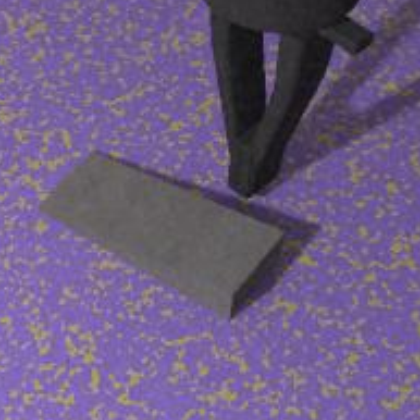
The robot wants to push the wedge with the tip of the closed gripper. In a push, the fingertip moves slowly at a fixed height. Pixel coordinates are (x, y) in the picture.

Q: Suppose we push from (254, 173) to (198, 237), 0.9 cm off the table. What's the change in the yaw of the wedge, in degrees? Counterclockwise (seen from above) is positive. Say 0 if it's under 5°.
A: -15
